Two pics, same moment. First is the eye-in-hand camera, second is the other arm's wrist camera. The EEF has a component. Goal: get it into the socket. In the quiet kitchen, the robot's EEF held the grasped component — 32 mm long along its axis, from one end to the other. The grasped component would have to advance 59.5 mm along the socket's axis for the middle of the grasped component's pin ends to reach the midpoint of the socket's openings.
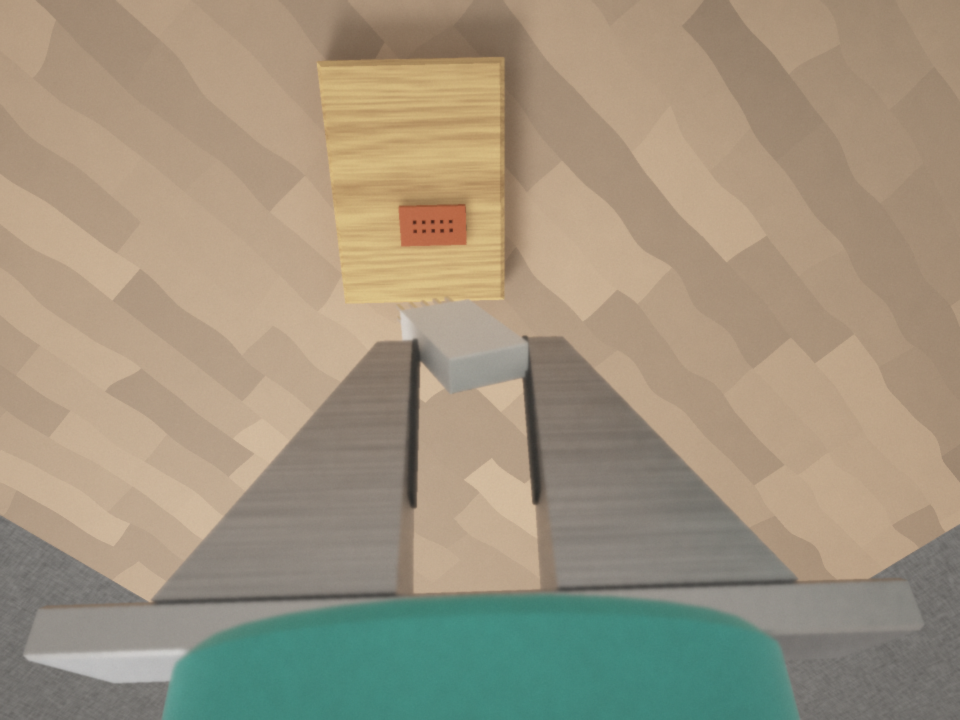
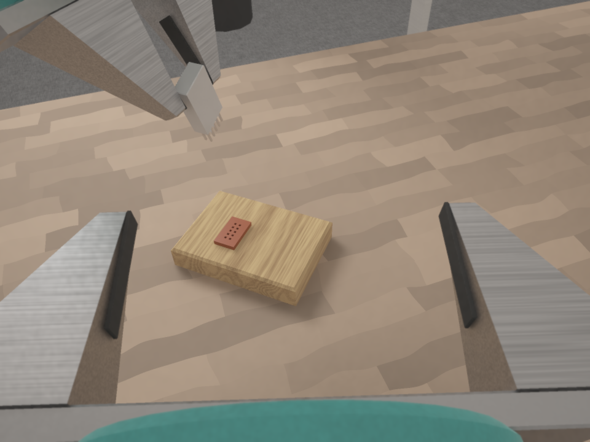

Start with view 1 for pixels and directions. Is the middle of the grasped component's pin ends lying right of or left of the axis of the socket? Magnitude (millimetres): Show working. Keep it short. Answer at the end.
Tip at (422, 308), socket at (432, 226)
Gap along the axis ≈ 59.5 mm
Pushed straight in, it lands at (434, 230)
Its miss has a component of 1.3 px right
Scale that way ≈ 3.55 px/mm
Offset = 1.3 / 3.55 = 0.4 mm
Final answer: right, 0.4 mm
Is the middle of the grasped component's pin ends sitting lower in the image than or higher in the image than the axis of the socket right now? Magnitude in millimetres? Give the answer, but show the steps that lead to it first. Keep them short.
Tip at (422, 308), socket at (432, 226)
Gap along the axis ≈ 59.5 mm
Pushed straight in, it lands at (434, 230)
Its miss has a component of 4.0 px down in the image
Scale that way ≈ 3.5 px/mm
Offset = 4.0 / 3.5 = 1.1 mm
Final answer: lower, 1.1 mm
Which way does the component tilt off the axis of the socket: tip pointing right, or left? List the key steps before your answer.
Tip at (422, 308)
30 mm back along its center line: (484, 363)
If it were straight, that would be at (412, 378)
The difference has a component of 72.5 px right
At about 6.3 px/mm, that's 72.5 / 6.3 = 11.5 mm
Its rear end leans asin(11.5 / 30) = 23° that way, so its tip points left
Final answer: left
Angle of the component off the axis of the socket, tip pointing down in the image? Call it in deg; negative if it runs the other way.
2
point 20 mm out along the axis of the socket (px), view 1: (429, 246)
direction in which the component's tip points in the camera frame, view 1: [-0.41, -0.37, 0.84]
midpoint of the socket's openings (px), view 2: (232, 231)
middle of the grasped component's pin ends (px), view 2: (214, 129)
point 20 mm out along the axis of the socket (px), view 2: (228, 201)
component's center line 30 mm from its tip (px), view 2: (189, 81)
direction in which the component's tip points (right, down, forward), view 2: [0.14, 0.39, 0.91]
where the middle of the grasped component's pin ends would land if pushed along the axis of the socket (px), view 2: (230, 231)
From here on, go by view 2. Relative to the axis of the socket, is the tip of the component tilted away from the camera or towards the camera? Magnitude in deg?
away, 20°
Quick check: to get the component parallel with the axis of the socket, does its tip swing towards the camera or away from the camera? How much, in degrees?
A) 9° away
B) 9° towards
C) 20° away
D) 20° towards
D
